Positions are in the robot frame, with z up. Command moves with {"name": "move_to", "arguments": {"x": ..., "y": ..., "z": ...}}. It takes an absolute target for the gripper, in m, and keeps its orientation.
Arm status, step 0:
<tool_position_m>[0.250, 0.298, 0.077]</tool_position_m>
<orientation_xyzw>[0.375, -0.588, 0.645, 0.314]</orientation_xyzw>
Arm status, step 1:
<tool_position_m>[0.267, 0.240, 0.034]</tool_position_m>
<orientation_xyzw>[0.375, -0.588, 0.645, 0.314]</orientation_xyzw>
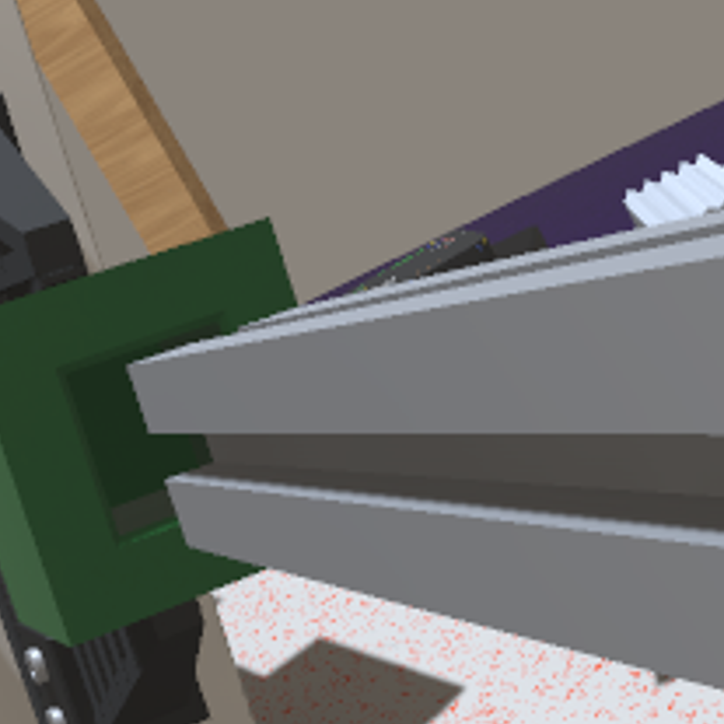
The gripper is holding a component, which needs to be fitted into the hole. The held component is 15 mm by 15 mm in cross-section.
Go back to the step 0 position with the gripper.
{"name": "move_to", "arguments": {"x": 0.250, "y": 0.298, "z": 0.077}}

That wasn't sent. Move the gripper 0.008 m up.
{"name": "move_to", "arguments": {"x": 0.267, "y": 0.240, "z": 0.042}}
